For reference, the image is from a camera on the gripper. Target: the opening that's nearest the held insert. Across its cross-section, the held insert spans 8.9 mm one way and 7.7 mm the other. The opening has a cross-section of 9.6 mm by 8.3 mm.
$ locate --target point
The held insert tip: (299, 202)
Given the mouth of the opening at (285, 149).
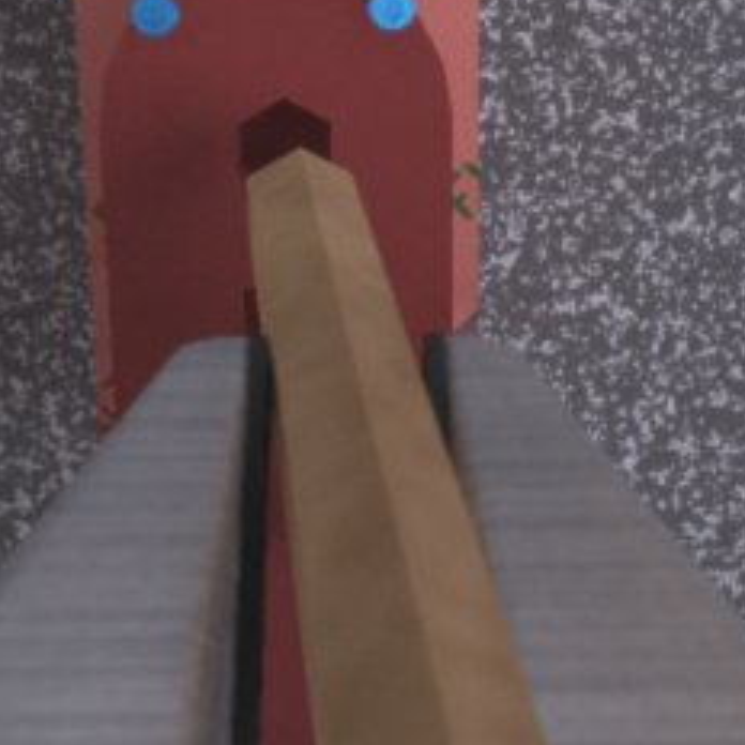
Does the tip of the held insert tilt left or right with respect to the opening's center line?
Left
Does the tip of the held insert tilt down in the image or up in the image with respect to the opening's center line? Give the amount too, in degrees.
Up, 8°
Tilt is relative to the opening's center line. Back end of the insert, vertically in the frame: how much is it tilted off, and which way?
8°, down
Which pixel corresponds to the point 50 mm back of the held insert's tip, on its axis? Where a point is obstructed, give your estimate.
(418, 715)
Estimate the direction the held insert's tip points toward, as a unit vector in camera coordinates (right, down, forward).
[-0.13, -0.33, 0.94]
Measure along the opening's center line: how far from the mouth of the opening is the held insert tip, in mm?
Unclear when looking along the axis: probably 18 to 30 mm. A side view would help.
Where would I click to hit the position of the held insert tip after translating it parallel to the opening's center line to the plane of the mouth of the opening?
(298, 144)
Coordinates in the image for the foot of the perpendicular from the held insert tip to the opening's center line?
(284, 209)
